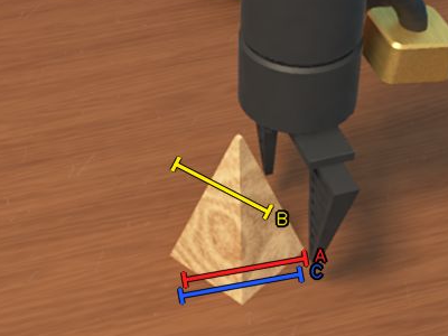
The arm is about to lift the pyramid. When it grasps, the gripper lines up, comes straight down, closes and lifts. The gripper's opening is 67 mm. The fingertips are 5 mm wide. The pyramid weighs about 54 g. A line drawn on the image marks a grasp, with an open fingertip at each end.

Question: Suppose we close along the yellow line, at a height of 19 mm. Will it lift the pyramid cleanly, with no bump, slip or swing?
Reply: No
